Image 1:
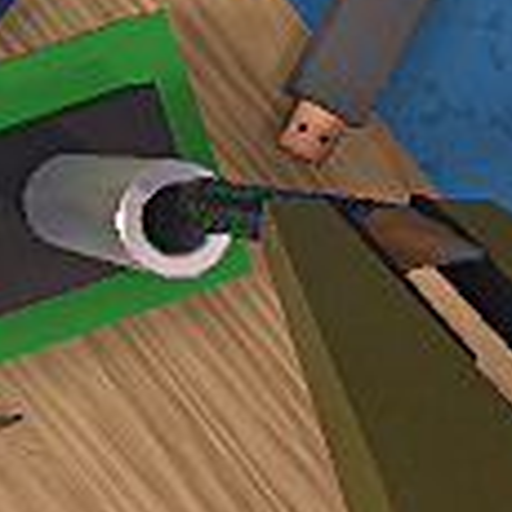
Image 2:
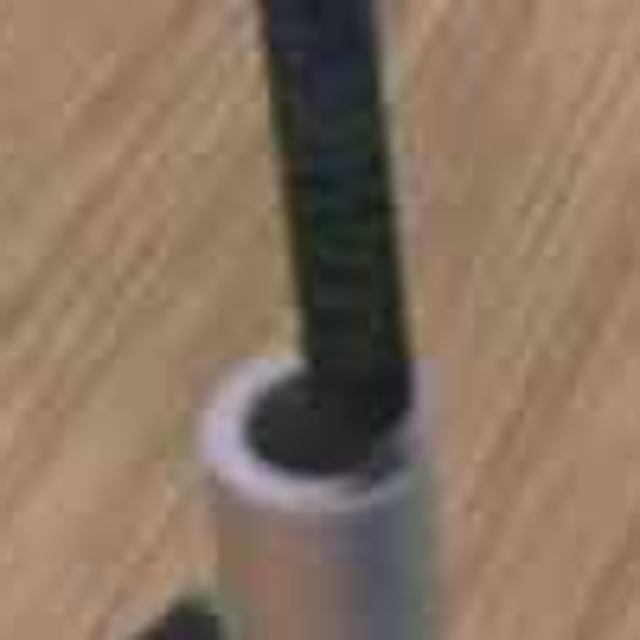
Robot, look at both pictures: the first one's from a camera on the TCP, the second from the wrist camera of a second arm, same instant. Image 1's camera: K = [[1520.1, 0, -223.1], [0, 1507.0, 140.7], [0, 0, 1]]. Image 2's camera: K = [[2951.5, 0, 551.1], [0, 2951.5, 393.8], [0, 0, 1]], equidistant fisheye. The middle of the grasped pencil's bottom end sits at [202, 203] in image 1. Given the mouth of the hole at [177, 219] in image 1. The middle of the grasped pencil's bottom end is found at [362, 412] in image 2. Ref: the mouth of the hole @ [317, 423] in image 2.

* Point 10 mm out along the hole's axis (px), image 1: [200, 223]
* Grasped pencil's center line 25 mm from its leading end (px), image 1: [253, 213]
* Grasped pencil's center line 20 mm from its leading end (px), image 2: [339, 208]
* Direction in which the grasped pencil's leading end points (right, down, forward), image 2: [0.05, 0.75, 0.66]
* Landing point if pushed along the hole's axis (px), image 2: [364, 434]
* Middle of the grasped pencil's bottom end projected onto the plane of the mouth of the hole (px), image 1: [197, 203]

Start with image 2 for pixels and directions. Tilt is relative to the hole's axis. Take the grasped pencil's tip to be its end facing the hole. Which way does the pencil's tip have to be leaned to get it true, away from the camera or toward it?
Away

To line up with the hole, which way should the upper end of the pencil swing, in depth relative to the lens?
Toward the lens

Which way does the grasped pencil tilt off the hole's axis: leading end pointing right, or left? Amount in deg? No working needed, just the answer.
1.9° right

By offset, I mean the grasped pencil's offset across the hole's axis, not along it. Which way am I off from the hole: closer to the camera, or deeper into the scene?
Closer to the camera.

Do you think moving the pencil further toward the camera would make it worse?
Yes

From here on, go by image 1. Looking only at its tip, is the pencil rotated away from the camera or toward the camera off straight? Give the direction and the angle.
Away from the camera, 3.9°

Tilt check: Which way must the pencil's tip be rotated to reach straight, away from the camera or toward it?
The tip must be rotated 3.9° toward the camera.
